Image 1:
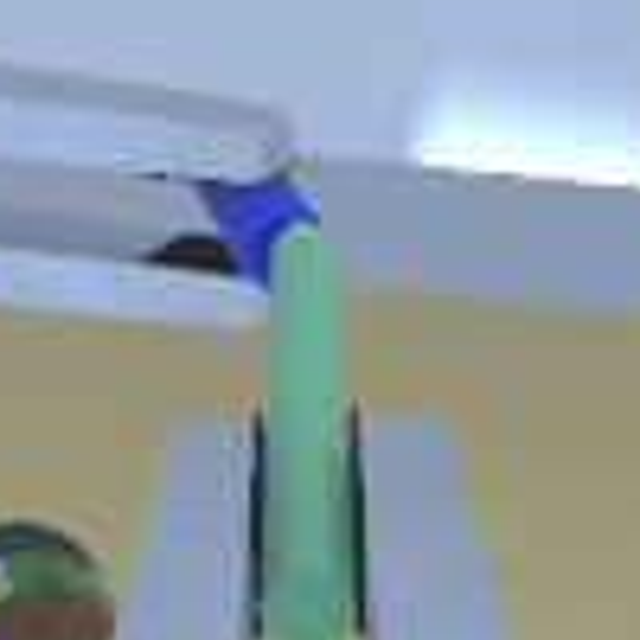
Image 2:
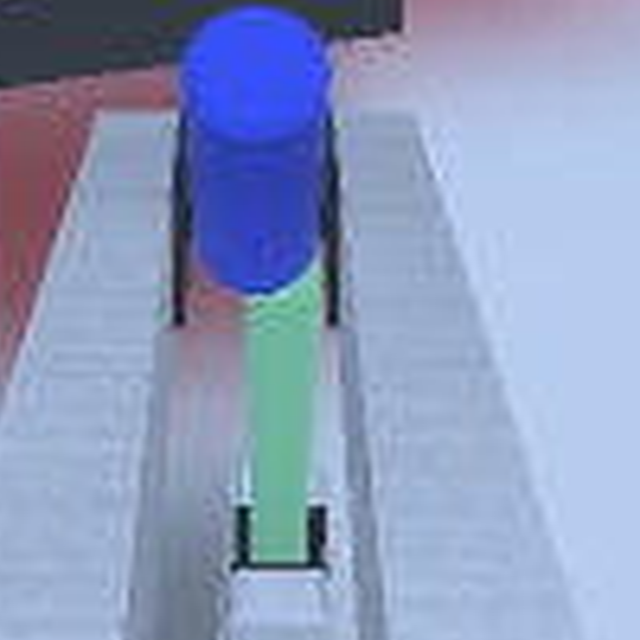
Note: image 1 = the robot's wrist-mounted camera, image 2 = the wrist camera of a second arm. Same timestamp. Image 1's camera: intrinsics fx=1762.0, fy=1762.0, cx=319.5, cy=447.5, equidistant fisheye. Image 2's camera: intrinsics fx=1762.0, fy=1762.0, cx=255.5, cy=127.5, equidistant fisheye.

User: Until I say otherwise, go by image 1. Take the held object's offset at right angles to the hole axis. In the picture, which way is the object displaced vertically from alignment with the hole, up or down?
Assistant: Up
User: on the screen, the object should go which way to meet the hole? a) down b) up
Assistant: a
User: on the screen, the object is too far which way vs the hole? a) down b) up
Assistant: b
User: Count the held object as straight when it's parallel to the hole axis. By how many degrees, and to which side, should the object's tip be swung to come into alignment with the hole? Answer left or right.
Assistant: 12 degrees, left
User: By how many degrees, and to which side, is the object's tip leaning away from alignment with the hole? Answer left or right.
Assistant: 12 degrees, right
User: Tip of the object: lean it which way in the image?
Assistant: Left
